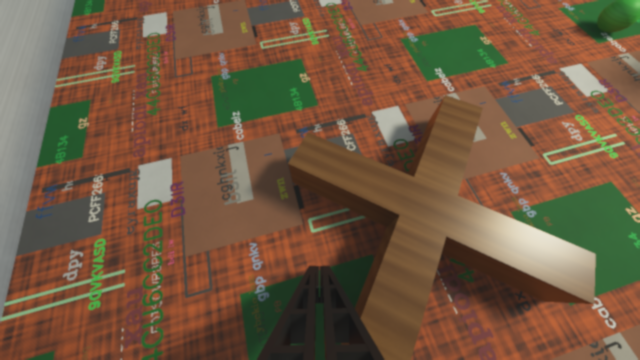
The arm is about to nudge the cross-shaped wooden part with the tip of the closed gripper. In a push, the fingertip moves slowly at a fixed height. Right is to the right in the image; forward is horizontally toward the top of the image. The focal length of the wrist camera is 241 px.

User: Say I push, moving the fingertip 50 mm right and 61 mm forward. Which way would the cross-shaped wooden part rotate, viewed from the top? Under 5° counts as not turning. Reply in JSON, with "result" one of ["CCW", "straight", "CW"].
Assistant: {"result": "CW"}

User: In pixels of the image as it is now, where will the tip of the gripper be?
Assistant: (393, 175)

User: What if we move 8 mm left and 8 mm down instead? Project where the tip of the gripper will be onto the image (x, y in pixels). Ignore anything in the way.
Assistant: (306, 273)

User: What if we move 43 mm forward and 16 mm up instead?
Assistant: (319, 191)

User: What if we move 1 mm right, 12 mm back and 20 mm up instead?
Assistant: (320, 296)

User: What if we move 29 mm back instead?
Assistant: (319, 332)
